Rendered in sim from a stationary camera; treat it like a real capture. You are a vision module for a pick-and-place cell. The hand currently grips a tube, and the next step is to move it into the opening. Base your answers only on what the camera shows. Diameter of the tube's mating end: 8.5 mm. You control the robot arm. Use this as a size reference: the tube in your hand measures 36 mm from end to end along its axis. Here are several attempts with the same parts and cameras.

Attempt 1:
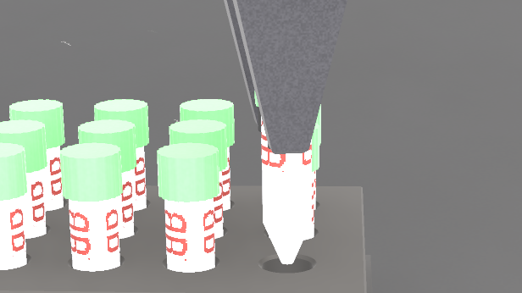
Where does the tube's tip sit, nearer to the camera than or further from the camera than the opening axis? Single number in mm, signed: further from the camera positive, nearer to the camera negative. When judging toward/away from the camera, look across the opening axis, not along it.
0.0
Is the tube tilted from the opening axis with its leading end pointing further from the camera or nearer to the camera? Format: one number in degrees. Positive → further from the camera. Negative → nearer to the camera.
0
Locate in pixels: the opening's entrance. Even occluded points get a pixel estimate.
[287, 263]

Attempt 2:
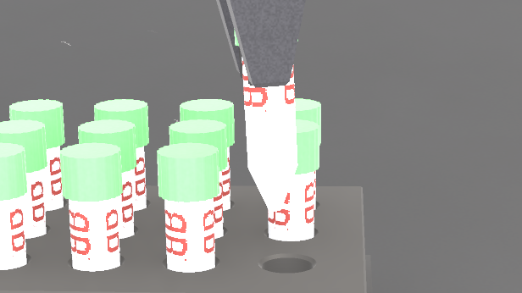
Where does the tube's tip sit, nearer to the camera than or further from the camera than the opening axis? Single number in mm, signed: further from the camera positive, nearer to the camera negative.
-2.0
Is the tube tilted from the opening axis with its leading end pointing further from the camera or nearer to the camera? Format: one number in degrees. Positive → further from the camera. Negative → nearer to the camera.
-6
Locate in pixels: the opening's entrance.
[287, 263]

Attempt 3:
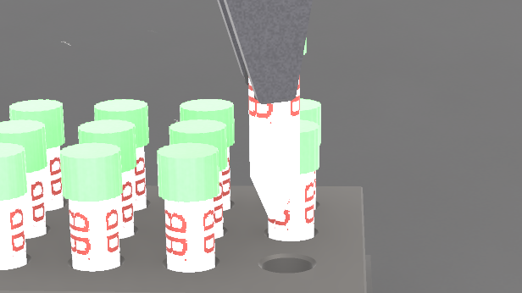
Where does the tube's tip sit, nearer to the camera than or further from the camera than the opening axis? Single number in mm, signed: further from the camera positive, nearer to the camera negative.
-2.0
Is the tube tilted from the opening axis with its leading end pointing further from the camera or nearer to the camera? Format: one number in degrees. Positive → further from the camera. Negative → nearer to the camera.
-1
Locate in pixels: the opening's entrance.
[287, 263]

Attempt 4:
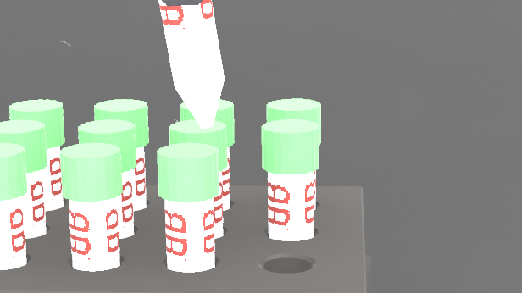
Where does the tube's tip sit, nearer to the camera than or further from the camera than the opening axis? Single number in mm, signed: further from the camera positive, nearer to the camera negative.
-1.7
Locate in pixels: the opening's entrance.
[287, 263]

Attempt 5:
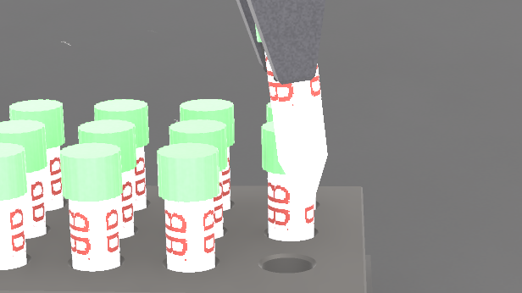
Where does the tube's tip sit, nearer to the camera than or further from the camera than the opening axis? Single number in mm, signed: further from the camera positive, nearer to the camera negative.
0.5
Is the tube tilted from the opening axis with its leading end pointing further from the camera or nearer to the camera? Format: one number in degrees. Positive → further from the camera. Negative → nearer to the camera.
-2
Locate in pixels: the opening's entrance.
[287, 263]

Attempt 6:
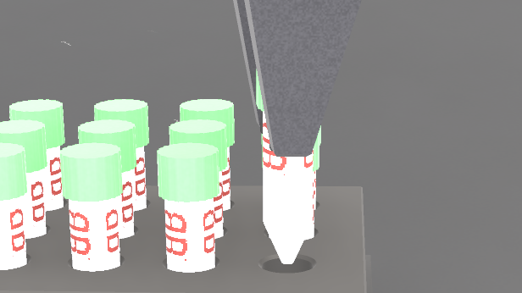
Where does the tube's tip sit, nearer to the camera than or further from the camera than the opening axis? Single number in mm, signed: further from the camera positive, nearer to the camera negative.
0.0
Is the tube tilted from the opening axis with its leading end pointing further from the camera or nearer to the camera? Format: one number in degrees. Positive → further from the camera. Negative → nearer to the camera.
3
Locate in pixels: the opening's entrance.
[287, 263]

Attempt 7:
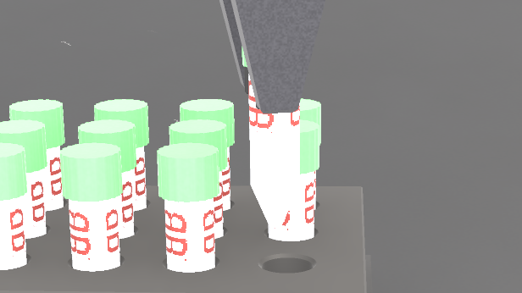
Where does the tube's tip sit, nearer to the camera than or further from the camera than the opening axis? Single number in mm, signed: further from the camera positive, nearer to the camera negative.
-0.4
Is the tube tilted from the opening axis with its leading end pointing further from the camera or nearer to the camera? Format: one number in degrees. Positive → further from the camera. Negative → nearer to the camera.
0
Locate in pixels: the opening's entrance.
[287, 263]

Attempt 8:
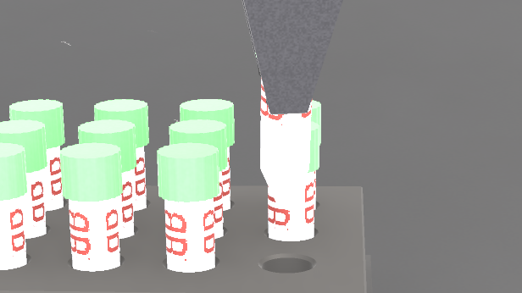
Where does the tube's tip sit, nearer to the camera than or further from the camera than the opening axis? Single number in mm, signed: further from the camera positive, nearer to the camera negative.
2.5
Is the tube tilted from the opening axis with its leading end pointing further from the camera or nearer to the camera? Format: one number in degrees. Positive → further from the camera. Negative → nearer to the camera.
12
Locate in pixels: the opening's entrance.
[287, 263]
